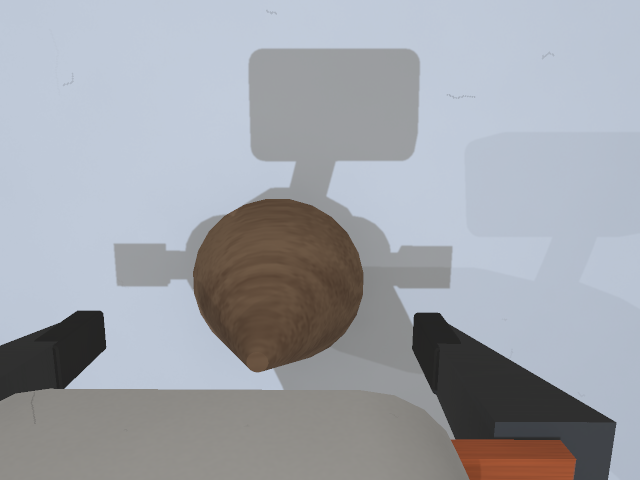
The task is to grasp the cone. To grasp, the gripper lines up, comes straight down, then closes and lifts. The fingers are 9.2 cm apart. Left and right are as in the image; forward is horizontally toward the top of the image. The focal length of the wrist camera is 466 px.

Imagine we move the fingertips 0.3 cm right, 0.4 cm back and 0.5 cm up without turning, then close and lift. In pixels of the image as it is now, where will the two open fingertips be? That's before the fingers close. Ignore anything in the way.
(109, 349) and (425, 351)

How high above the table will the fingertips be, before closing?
6.8 cm

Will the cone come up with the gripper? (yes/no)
yes

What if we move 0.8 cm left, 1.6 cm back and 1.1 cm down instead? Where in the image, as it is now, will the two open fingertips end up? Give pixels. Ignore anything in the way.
(100, 364) and (380, 365)

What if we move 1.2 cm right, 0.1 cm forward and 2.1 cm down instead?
(168, 302) and (435, 304)

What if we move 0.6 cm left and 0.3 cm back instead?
(87, 340) and (393, 342)
